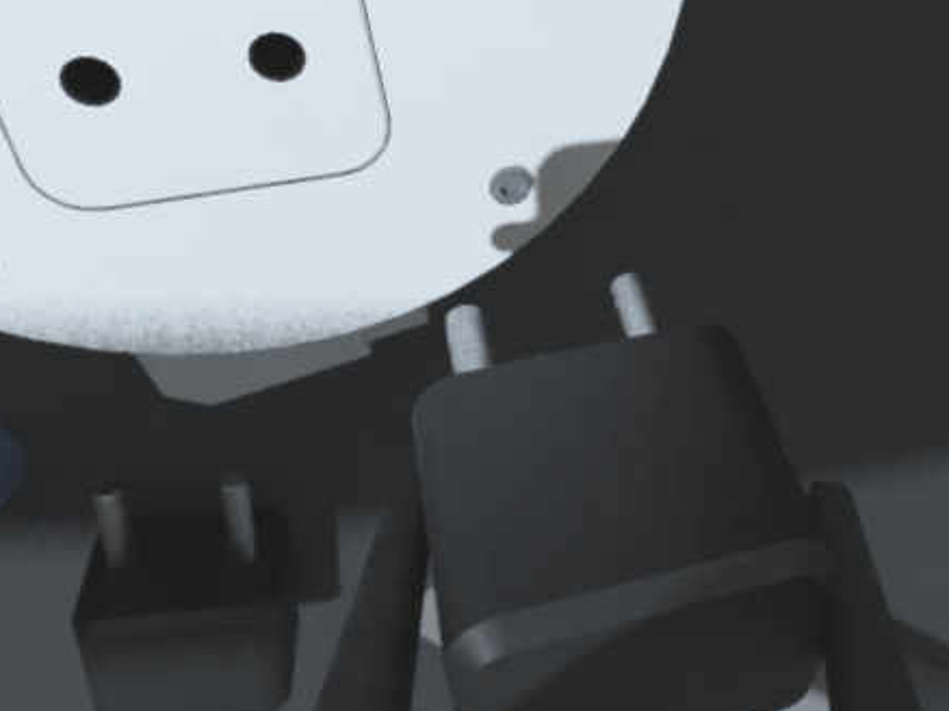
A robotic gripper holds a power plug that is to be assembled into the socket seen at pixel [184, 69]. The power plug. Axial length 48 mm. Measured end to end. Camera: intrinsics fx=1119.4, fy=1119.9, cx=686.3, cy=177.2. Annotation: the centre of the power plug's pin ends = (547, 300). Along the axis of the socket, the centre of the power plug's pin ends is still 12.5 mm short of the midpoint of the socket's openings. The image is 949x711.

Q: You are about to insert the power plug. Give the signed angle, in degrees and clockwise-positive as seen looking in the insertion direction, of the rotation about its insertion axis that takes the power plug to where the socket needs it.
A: -2°
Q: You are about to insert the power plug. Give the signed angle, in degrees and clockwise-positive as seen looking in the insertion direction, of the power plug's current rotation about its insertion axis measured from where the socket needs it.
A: +2°
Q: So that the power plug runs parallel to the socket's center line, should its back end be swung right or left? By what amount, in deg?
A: Left, 5°
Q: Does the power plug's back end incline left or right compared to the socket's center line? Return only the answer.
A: Right
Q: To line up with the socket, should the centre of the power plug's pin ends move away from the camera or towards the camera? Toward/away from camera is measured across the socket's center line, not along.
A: Towards
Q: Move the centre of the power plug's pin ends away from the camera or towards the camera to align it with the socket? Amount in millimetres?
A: Towards, 20 mm
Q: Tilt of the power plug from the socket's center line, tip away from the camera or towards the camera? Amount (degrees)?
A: Towards, 3°
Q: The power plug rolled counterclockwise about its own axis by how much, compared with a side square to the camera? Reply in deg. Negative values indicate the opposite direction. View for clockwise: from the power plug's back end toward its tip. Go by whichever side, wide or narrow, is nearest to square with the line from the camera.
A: -7
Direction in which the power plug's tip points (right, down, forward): [-0.28, -0.58, 0.77]
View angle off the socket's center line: 28°
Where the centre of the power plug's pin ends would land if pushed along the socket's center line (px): (537, 238)
